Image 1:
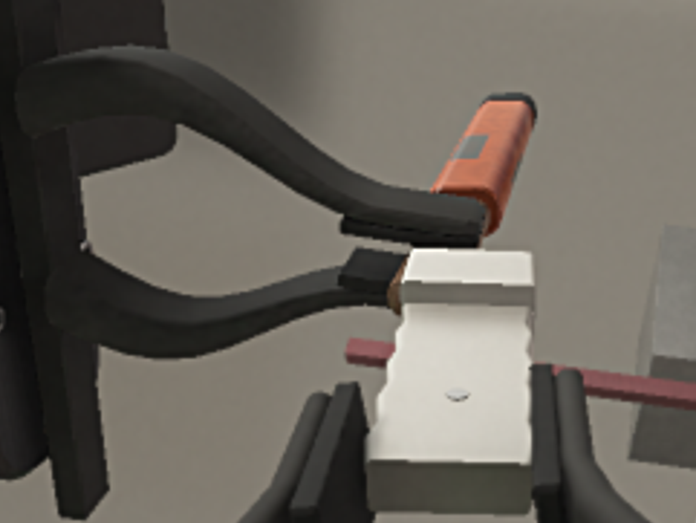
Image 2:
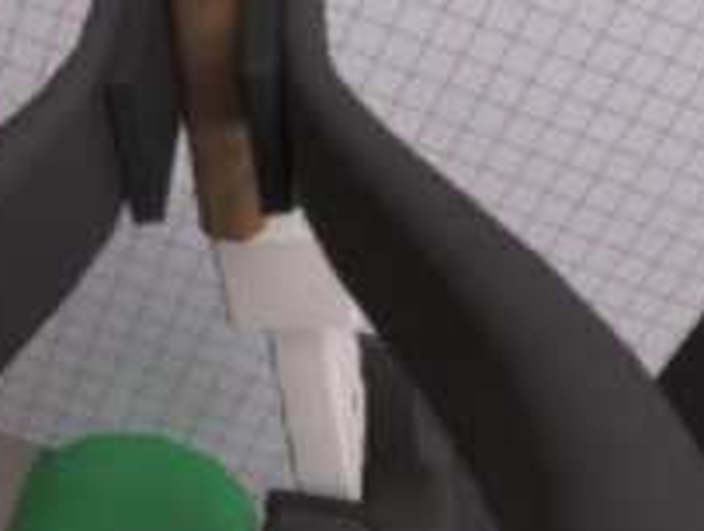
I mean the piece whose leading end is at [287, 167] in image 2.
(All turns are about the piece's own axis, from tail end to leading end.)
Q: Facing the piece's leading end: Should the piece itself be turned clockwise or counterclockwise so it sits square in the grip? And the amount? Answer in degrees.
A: 8 deg clockwise
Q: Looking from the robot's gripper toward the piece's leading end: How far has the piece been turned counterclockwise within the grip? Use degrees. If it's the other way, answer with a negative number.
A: -8
